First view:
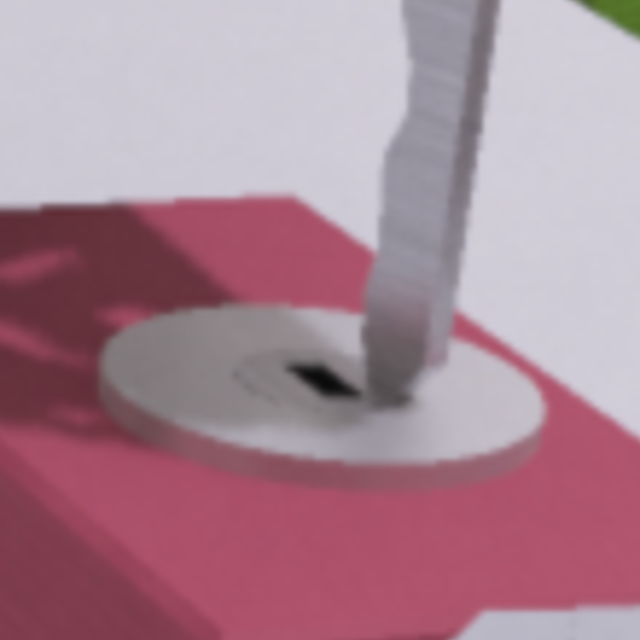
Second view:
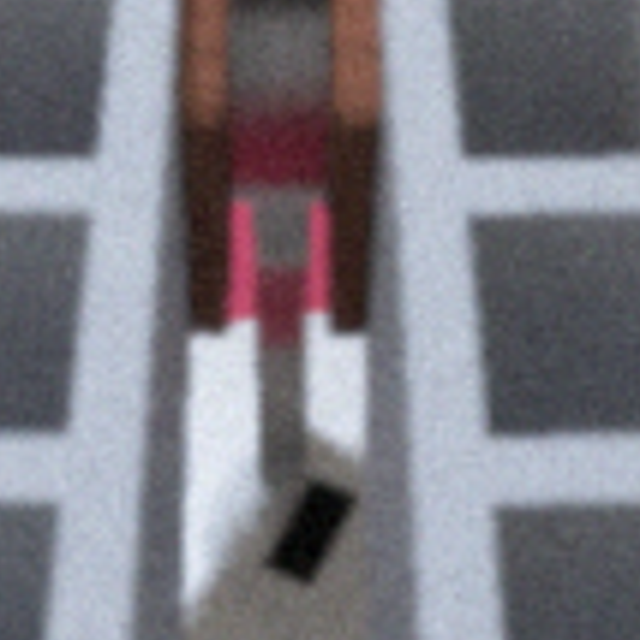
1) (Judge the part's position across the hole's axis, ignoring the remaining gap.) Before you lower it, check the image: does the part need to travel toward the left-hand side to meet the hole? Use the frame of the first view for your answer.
Yes
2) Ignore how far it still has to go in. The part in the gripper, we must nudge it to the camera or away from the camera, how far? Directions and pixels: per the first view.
Away from the camera, 1.1 mm.
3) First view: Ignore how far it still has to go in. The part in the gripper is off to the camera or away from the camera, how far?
To the camera, 1.1 mm.
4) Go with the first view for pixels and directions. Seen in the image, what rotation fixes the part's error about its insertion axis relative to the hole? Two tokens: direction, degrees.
clockwise 25.5
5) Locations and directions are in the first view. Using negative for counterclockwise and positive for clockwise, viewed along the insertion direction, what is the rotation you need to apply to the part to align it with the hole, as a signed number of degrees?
+25.5°
